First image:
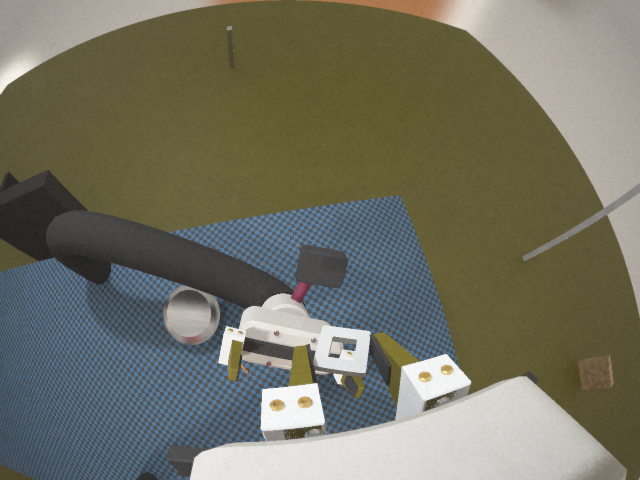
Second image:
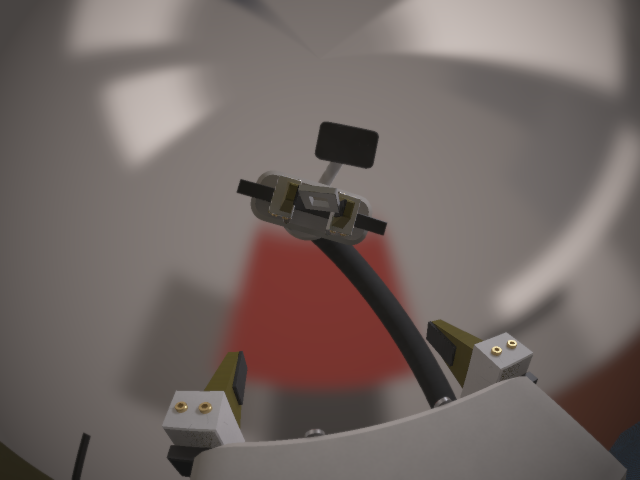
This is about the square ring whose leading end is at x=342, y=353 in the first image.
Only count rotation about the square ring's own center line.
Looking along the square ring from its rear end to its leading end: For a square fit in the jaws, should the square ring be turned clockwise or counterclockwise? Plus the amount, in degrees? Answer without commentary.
21 degrees counterclockwise
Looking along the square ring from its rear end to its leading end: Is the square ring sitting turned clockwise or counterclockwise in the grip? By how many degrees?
21 degrees clockwise
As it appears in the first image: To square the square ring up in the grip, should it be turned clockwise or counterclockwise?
counterclockwise
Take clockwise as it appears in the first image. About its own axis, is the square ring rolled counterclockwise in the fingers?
no
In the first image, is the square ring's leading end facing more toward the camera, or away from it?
away
